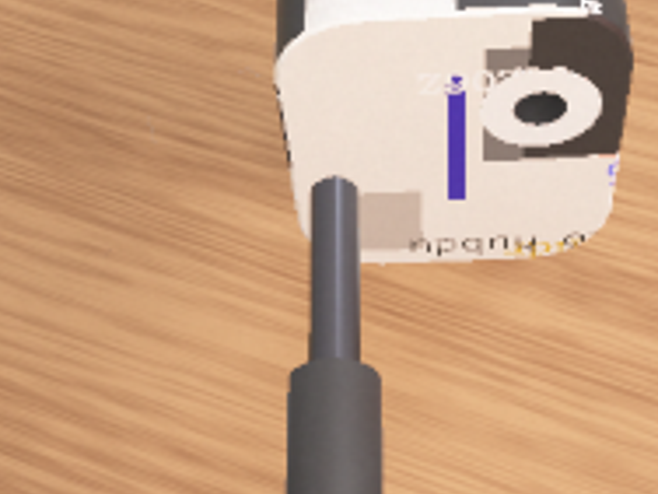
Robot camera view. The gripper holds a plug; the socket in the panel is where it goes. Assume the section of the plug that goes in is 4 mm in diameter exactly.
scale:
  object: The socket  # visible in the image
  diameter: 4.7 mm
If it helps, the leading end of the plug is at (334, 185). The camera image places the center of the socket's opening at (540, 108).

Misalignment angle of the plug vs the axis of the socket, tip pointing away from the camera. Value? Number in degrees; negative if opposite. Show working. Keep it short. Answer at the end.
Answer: Tip at (334, 185)
20 mm back along its center line: (334, 404)
If it were straight, that would be at (334, 404)
The difference has a component of 0.0 px towards the camera
At about 6.16 px/mm, that's 0.0 / 6.16 = 0.0 mm
Its back end leans asin(0.0 / 20) = 0° that way
Answer: 0
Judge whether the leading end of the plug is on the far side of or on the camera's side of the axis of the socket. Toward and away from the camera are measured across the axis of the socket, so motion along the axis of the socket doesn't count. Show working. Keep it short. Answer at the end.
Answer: Tip at (334, 185), socket at (540, 108)
Gap along the axis ≈ 10.2 mm
Pushed straight in, it lands at (334, 89)
Its miss has a component of 31.8 px towards the camera
Scale that way ≈ 7.32 px/mm
Offset = 31.8 / 7.32 = 4.3 mm
Answer: Camera's side
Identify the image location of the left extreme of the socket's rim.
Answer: (513, 110)
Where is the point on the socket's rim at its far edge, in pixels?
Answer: (539, 125)
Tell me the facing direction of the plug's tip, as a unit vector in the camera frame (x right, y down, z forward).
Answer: [0.01, -0.85, 0.53]
